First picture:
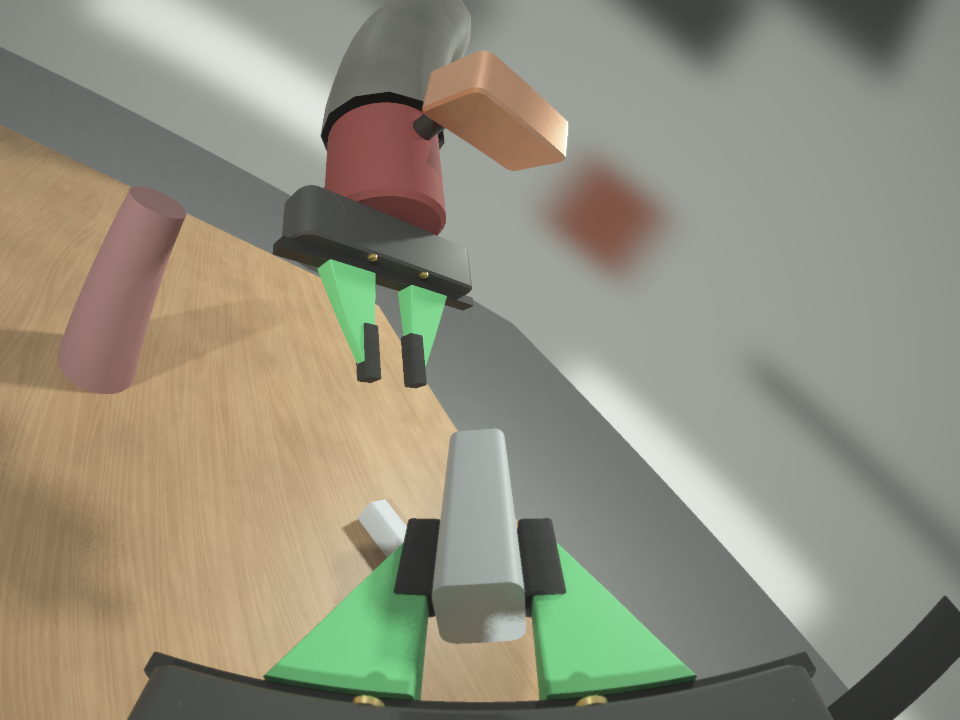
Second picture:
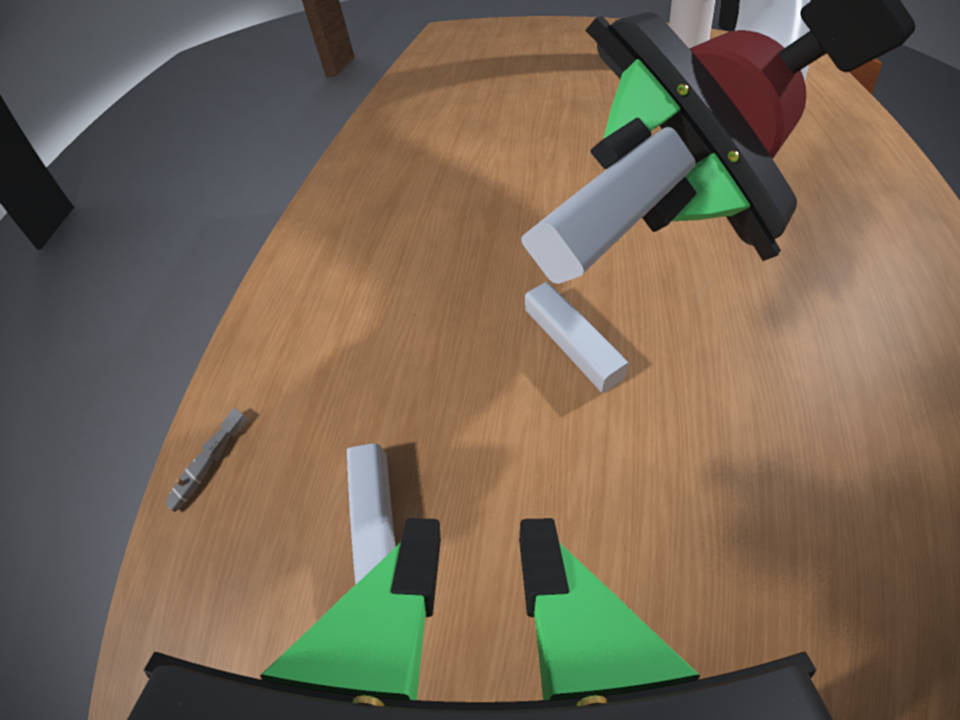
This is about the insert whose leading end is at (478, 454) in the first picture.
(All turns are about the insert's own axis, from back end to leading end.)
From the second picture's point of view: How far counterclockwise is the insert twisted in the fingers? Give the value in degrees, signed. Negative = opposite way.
-5
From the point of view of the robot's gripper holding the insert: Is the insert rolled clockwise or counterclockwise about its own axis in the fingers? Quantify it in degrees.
5° counterclockwise
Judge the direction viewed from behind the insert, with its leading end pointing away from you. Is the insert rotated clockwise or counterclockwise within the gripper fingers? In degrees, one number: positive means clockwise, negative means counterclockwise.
-5
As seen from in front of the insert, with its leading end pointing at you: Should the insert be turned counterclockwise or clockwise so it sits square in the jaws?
Counterclockwise
